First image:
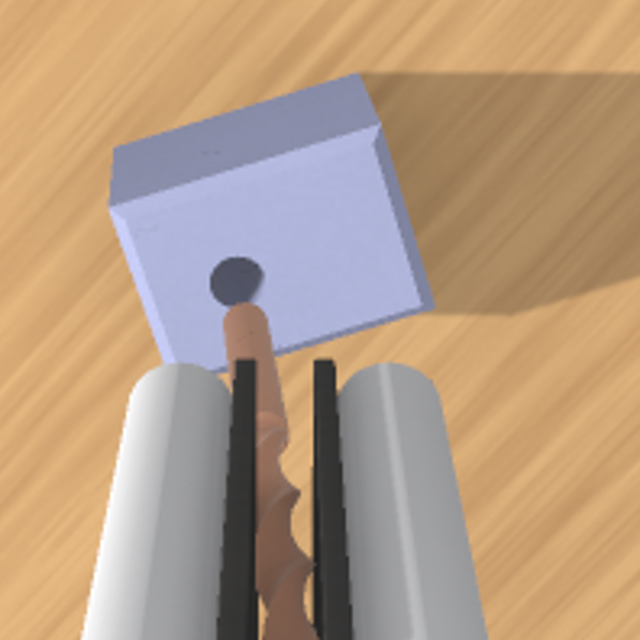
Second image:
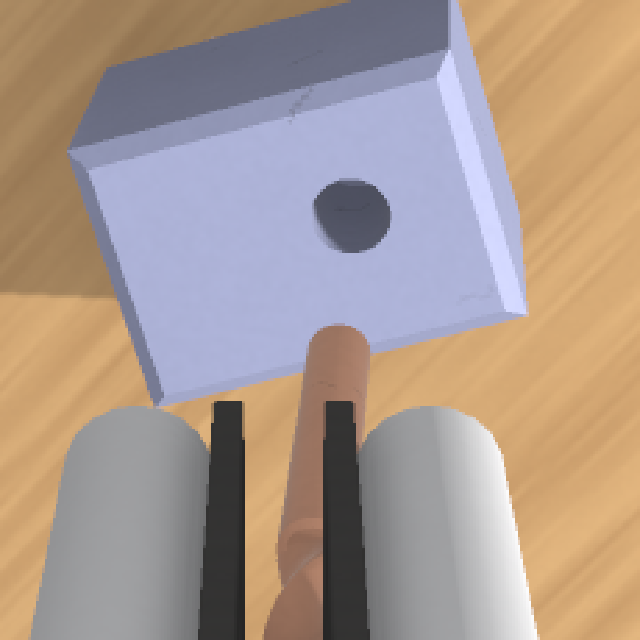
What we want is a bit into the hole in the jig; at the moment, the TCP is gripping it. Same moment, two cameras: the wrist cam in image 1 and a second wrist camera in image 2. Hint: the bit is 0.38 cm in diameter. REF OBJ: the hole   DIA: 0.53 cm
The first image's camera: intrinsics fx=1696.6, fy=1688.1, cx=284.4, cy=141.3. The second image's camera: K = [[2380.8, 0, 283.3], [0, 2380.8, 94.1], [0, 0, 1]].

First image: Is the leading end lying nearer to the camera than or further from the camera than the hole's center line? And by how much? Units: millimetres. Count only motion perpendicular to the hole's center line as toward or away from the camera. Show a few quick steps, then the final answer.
The first image: leading end at (245, 322), hole at (237, 282)
The second image: leading end at (339, 350), hole at (350, 216)
Let g be the gap along the axis, d the offset away from the first image's camera, and s the offset to the right in the first image
s ≈ 0.3 mm
In the first image it looks 3.4 mm out along the axis: 0.37 g + 0.93 d = 3.4
In the second image it looks 8.1 mm out along the axis: 0.35 g - 0.92 d + 0.18 s = 8.1
Solving: g = 15.9 mm, d = -2.7 mm
Final answer: 2.7 mm nearer

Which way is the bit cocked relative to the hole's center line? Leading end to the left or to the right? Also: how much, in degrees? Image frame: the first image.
1° left

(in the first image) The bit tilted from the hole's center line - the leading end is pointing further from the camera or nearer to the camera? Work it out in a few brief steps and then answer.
If it were straight, the bit would be seen about 23° from end-on
It's seen about 21° from end-on
Its tail end leans 23 - 21 = 2° nearer to the camera, so its leading end points further from the camera
Final answer: further

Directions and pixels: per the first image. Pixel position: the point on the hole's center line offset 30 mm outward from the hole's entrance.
(253, 424)

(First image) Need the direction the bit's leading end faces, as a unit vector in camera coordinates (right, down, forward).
[-0.08, -0.25, 0.97]

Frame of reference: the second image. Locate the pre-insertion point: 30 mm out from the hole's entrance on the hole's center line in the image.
(328, 408)

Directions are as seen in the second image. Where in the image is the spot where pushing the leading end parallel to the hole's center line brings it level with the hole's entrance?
(350, 254)

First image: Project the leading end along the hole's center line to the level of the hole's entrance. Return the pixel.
(237, 256)
